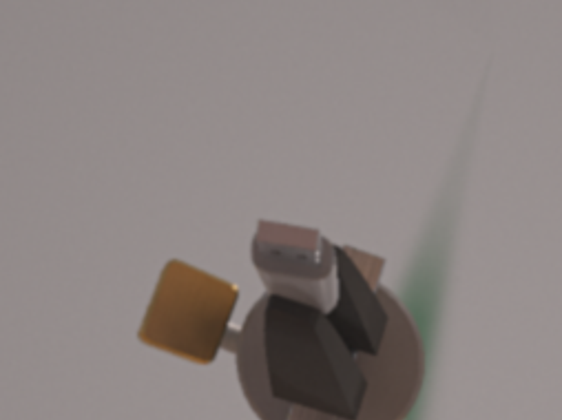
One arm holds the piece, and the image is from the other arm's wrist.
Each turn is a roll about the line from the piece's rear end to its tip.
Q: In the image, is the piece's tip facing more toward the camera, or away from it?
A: Toward

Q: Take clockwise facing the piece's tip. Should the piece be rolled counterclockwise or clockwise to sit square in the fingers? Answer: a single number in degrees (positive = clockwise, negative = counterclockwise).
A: 10

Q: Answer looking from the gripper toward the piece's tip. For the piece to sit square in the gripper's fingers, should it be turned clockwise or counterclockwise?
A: Counterclockwise
